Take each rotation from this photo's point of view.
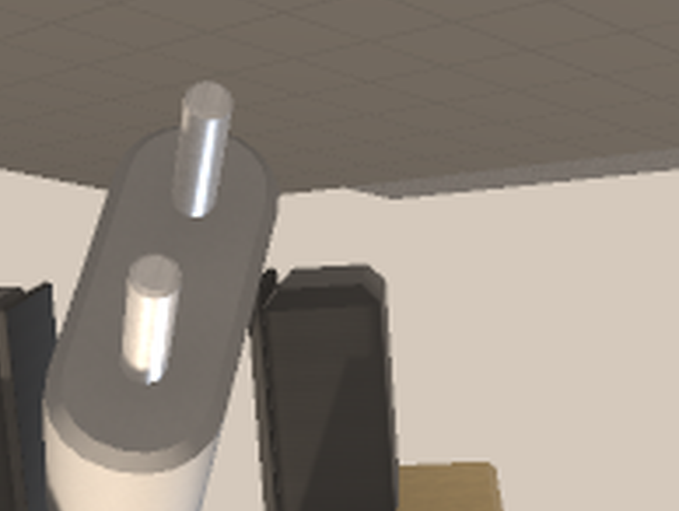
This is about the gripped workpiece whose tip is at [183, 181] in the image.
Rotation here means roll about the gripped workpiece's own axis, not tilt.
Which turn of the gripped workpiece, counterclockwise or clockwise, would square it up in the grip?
counterclockwise
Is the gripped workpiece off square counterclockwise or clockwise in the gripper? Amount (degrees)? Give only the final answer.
clockwise, 12°
